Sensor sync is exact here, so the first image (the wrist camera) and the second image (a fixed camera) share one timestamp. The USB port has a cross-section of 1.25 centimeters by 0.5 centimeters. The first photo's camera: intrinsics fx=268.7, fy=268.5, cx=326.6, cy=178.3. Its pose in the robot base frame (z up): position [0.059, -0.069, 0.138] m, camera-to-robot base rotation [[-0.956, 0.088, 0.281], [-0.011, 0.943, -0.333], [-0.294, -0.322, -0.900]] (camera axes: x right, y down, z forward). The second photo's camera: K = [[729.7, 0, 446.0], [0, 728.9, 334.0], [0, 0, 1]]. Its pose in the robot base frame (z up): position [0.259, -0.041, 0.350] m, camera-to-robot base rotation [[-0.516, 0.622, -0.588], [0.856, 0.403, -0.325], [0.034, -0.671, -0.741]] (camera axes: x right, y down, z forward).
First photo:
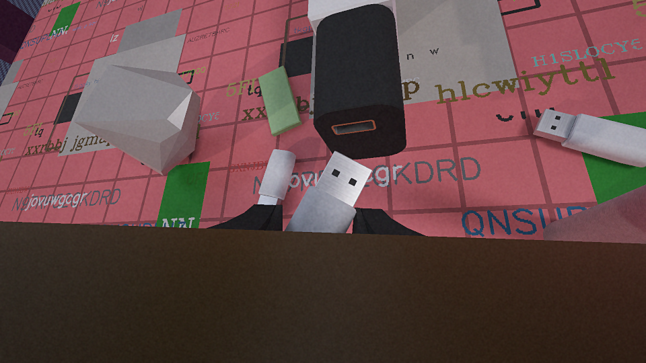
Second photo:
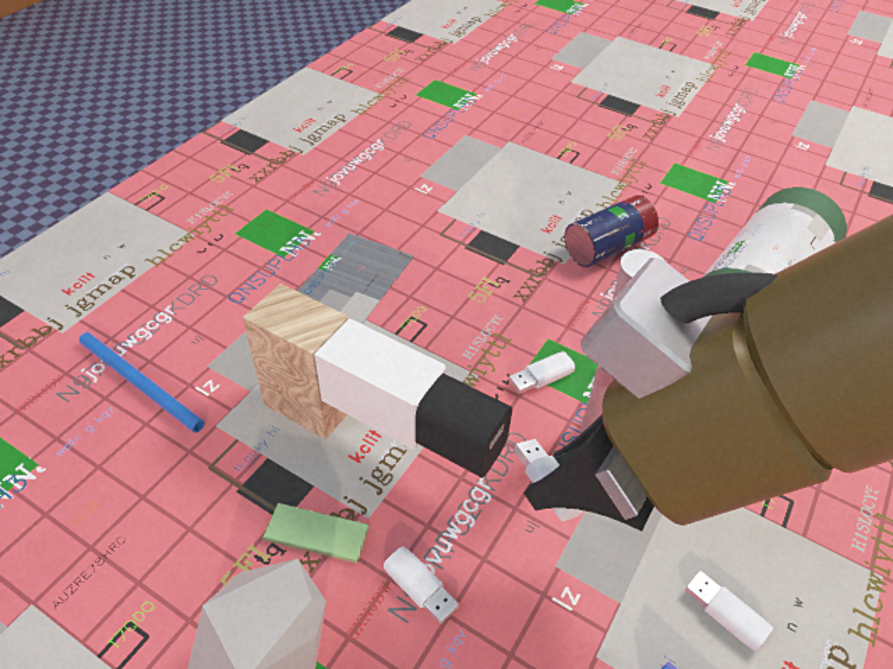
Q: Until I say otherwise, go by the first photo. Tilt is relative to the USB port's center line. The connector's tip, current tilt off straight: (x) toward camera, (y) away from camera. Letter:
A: x
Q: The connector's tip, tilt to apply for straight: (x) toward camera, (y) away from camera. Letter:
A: y
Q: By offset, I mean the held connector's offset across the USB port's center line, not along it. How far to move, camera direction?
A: 4 mm away from the camera.
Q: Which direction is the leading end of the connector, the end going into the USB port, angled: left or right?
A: right
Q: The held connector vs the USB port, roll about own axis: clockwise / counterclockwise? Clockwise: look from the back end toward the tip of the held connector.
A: Clockwise
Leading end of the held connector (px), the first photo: (353,161)
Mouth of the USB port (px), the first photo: (353,127)
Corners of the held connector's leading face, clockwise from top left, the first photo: (334,150), (372,169), (370,173), (334,154)
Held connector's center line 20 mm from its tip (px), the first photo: (319,223)
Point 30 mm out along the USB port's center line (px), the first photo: (356,220)
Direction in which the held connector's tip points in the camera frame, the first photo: [0.48, -0.87, 0.15]
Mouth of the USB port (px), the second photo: (496,436)
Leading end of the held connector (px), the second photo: (524,444)
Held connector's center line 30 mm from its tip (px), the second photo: (562,495)
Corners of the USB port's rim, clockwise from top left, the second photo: (503,424), (502,430), (490,449), (490,443)
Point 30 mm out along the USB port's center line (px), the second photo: (554,466)
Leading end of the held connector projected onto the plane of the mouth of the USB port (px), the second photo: (498,431)
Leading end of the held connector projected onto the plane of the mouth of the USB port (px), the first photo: (352,120)
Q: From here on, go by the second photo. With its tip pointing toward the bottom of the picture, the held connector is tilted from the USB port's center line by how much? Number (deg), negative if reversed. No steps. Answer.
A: -24.3
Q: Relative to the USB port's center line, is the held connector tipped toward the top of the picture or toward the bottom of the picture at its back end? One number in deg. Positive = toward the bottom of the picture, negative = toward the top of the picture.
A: 24.3
